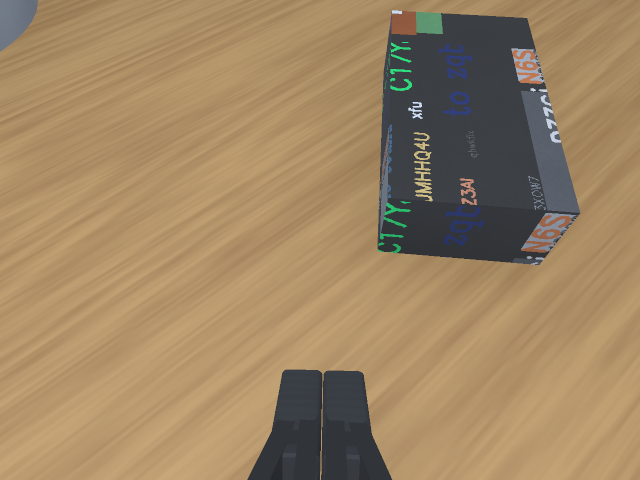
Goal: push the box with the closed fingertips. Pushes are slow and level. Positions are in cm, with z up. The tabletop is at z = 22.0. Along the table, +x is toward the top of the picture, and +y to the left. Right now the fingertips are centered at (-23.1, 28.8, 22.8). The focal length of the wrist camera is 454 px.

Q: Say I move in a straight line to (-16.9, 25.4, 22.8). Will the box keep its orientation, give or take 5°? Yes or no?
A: Yes
